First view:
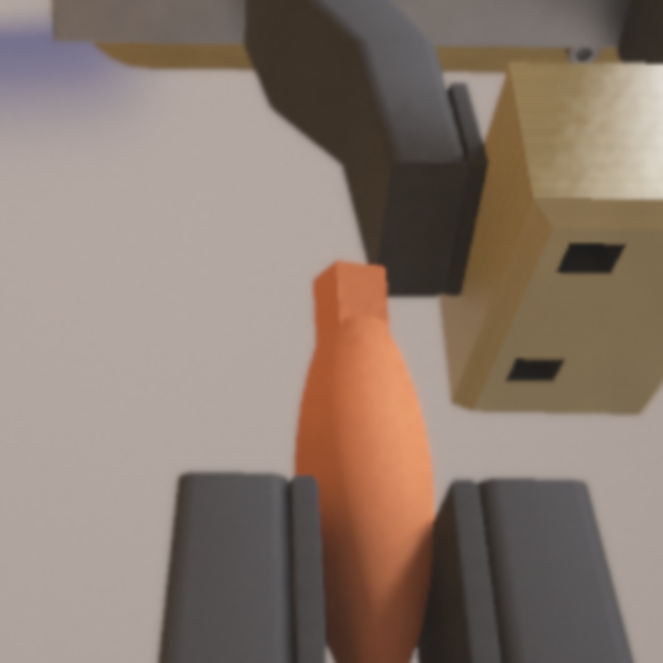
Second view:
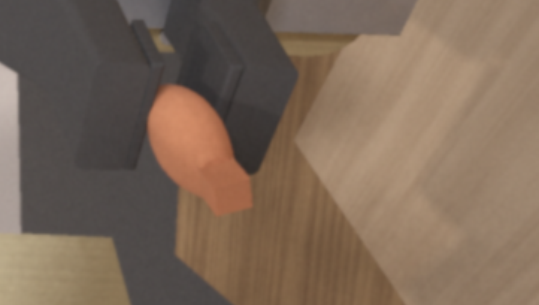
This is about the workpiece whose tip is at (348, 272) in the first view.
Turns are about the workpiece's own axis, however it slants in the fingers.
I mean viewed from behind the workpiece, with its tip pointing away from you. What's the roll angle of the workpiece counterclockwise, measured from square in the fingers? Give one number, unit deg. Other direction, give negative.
-20
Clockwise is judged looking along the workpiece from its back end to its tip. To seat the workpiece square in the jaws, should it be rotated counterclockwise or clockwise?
counterclockwise
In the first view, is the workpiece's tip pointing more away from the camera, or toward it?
away
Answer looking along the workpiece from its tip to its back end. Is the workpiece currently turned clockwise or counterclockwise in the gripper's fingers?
counterclockwise
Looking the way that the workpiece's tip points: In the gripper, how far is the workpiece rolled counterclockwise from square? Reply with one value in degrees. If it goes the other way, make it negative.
-20
